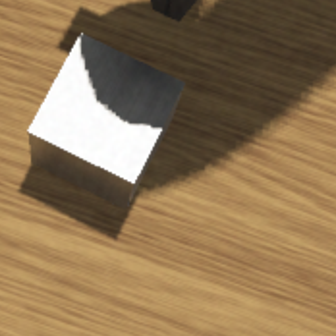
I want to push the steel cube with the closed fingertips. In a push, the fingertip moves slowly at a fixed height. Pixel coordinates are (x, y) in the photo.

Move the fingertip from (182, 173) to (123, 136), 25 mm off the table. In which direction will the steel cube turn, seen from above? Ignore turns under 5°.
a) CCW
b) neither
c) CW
b

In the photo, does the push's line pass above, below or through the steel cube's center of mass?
Through it

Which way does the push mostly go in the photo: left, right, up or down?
left
